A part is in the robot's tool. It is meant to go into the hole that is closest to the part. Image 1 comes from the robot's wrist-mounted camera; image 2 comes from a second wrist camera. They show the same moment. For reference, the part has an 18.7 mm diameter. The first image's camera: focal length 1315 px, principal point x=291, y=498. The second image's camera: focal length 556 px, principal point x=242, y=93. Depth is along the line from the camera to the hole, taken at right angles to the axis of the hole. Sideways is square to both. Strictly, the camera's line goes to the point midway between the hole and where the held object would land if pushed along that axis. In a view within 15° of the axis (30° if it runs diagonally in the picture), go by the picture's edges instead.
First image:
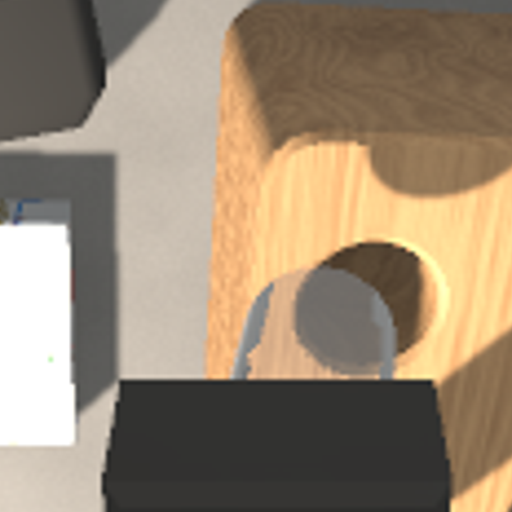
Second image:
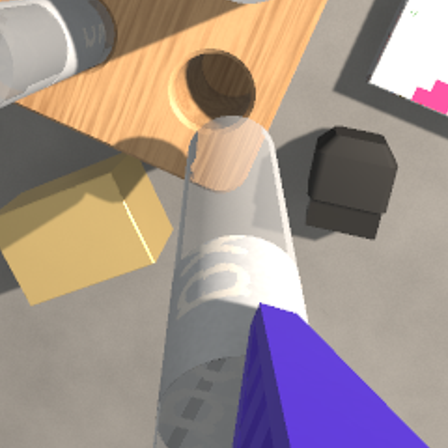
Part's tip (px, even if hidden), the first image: x=319, y=335
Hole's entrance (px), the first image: x=370, y=309
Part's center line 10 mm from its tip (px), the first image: x=314, y=369
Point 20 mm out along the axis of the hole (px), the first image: x=399, y=384
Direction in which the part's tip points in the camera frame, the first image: [0.07, -0.50, 0.86]
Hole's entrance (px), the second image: x=211, y=92
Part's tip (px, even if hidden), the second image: x=231, y=153
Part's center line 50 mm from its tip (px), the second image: x=237, y=333
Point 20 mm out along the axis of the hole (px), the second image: x=194, y=113
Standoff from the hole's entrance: 18 mm
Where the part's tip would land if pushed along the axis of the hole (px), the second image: x=241, y=129
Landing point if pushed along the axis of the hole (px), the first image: x=299, y=271
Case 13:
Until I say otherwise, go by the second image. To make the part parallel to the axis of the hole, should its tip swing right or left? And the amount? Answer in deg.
Right, 12.5°
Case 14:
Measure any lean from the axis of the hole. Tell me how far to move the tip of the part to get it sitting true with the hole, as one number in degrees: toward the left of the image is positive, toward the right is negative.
-12.5°
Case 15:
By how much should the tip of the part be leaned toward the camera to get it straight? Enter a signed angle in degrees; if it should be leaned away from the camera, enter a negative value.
-3.5°
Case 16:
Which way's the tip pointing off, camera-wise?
Toward the camera.
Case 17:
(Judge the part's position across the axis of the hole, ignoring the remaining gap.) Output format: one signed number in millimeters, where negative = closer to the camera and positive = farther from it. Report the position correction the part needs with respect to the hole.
-4
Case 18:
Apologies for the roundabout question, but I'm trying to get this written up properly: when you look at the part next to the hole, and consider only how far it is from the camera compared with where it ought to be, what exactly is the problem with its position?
It's too far from the camera
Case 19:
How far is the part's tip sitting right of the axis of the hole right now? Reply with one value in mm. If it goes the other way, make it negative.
11
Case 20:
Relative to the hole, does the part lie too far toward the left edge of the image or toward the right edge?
It lies too far toward the right edge.
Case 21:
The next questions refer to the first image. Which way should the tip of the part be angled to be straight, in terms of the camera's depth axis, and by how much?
Toward the camera, 9.4°
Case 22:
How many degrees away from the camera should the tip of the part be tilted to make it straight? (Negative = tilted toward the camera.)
-9.4°
